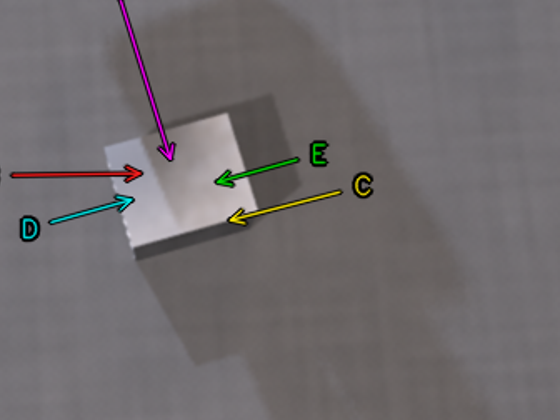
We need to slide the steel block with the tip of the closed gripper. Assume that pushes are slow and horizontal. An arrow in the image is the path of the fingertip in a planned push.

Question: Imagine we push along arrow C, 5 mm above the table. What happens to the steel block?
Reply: It slides, and turns clockwise by about 15° (seen from above).
